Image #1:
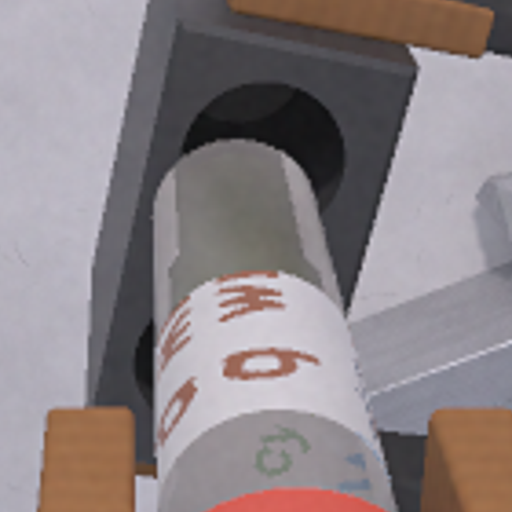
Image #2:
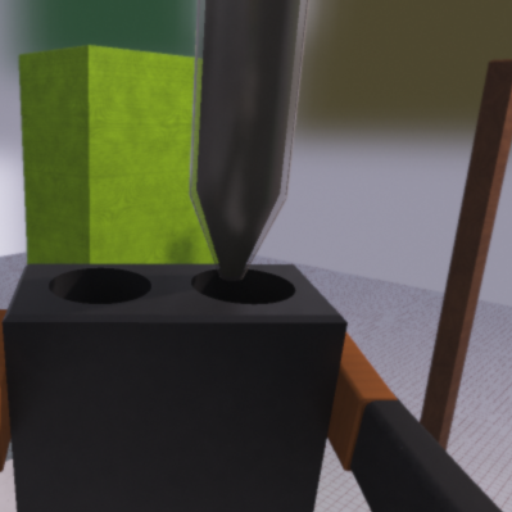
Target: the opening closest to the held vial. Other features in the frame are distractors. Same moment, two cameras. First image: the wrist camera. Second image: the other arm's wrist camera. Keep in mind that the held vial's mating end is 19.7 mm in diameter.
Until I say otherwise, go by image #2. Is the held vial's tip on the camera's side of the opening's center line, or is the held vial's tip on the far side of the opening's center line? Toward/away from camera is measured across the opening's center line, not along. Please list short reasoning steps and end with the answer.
Image #2: tip at (231, 276), opening at (242, 284)
Image #1: tip at (227, 167), opening at (262, 162)
Let g be the gap along the axis, d the offset away from image #2's camera, and s the offset to the right in image #2
s ≈ -2.5 mm
In image #2 it looks 1.5 mm out along the axis: 0.94 g + 0.34 d = 1.5
In image #1 it looks -4.6 mm across the axis (right is positive): -0.78 d + 0.63 s = -4.6
Solving: g = 0.2 mm, d = 3.9 mm
Answer: far side

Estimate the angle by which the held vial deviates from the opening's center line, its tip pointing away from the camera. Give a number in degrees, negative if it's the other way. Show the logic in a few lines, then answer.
If it were straight, the held vial would be seen about 71° from end-on
It's seen about 71° from end-on
Its tail end leans 71 - 71 = 0°
Answer: 0

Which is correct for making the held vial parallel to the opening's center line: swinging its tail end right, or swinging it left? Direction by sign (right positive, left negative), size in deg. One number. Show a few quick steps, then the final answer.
Tip at (231, 276)
50 mm back along its center line: (250, 18)
If it were straight, that would be at (254, 18)
The difference has a component of 3.7 px left
At about 5.6 px/mm, that's 3.7 / 5.6 = 0.7 mm
Its tail end leans asin(0.7 / 50) = 1° that way, so its tip points right
Answer: 1

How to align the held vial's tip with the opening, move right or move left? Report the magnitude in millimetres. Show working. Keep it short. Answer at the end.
Tip at (231, 276), opening at (242, 284)
Gap along the axis ≈ 0.2 mm
Pushed straight in, it lands at (231, 277)
Its miss has a component of 12.0 px left
Scale that way ≈ 4.79 px/mm
Offset = 12.0 / 4.79 = 2.5 mm
Answer: 2.5 mm right
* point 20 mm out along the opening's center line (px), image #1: (274, 217)
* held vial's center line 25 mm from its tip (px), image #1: (237, 240)
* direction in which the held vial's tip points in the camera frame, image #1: [0.00, -0.47, 0.88]
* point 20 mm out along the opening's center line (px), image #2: (252, 189)
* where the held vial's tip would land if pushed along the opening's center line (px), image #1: (227, 167)
